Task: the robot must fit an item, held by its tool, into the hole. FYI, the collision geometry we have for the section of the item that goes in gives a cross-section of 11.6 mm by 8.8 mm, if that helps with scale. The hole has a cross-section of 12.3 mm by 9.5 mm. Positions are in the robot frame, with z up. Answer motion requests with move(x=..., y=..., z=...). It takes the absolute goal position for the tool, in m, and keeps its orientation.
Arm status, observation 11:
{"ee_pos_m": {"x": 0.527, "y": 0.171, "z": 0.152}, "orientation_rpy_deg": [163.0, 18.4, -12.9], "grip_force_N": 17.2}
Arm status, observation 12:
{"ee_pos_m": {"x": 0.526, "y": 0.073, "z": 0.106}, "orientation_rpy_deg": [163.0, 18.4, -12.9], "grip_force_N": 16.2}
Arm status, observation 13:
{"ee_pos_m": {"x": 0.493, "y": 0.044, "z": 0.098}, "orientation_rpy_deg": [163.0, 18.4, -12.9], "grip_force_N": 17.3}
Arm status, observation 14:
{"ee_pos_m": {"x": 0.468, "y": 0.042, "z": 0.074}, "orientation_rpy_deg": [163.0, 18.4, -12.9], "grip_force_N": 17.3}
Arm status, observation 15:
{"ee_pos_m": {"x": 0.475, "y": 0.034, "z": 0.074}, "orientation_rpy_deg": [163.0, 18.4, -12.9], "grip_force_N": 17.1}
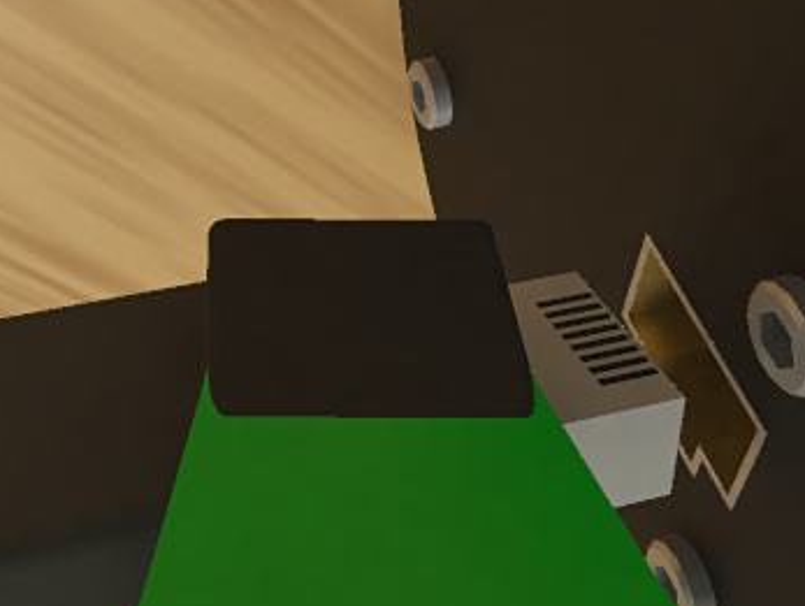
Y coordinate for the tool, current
0.034
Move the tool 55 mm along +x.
move(x=0.530, y=0.034, z=0.074)
